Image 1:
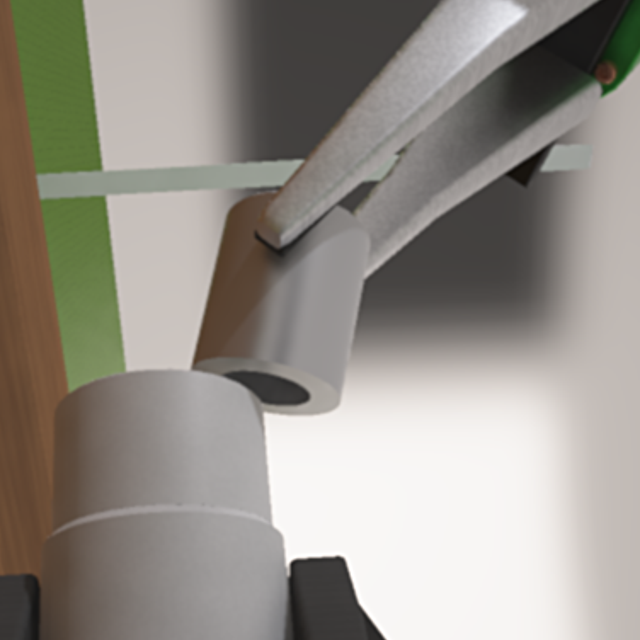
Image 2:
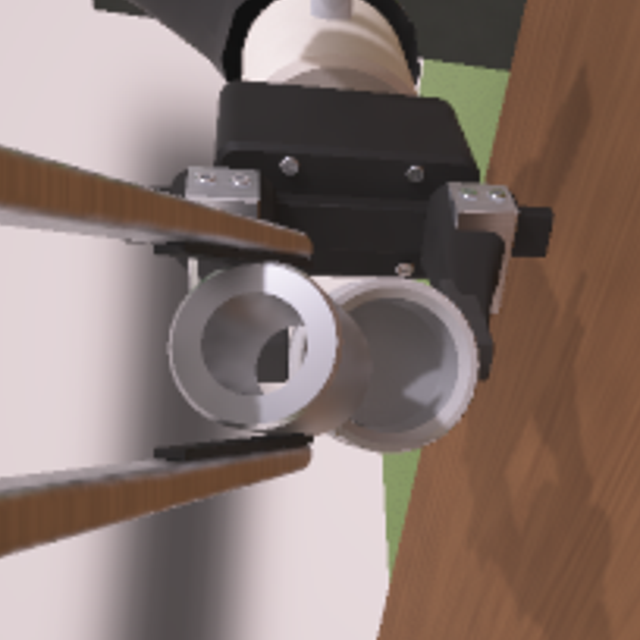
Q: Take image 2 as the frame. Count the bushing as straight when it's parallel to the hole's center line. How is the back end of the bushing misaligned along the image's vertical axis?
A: Tilted up

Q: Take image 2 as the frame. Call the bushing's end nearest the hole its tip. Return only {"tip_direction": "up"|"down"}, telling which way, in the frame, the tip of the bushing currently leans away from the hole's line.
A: {"tip_direction": "down"}

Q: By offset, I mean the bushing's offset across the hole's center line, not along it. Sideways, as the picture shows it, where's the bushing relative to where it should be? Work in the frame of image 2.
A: Too far left

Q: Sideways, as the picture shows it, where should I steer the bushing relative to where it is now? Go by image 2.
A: Further right

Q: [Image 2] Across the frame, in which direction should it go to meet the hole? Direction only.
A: right

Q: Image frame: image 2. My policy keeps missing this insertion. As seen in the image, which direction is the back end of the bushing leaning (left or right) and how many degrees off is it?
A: Left, 15 degrees

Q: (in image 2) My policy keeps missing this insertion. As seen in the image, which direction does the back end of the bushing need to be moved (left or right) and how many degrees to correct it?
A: Right, 15 degrees

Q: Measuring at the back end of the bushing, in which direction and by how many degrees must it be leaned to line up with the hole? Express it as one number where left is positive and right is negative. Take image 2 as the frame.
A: -15°
